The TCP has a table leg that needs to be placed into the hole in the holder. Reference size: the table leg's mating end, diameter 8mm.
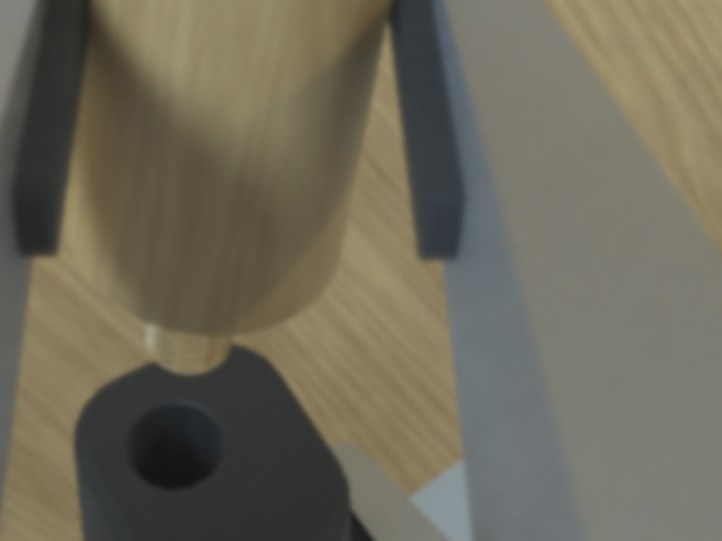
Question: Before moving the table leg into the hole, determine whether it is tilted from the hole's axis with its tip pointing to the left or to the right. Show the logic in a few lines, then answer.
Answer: Tip at (188, 338)
30 mm back along its center line: (225, 92)
If it were straight, that would be at (182, 86)
The difference has a component of 42.8 px to the right
At about 13.08 px/mm, that's 42.8 / 13.08 = 3.3 mm
Its back end leans asin(3.3 / 30) = 6° that way, so its tip points to the left
=> Left
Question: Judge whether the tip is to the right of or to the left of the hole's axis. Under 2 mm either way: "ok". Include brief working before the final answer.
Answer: Tip at (188, 338), hole at (175, 443)
Gap along the axis ≈ 15.5 mm
Pushed straight in, it lands at (190, 442)
Its miss has a component of 15.0 px to the right
Scale that way ≈ 10.55 px/mm
Offset = 15.0 / 10.55 = 1.4 mm
=> ok
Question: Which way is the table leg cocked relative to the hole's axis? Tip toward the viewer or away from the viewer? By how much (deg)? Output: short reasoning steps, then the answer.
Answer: Tip at (188, 338)
30 mm back along its center line: (225, 92)
If it were straight, that would be at (182, 86)
The difference has a component of 5.4 px toward the viewer
At about 8.98 px/mm, that's 5.4 / 8.98 = 0.6 mm
Its back end leans asin(0.6 / 30) = 1° that way, so its tip points away from the viewer
=> Away, 1°
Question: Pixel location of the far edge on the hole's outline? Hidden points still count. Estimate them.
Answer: (174, 402)
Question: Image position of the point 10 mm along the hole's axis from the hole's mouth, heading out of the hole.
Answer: (173, 378)
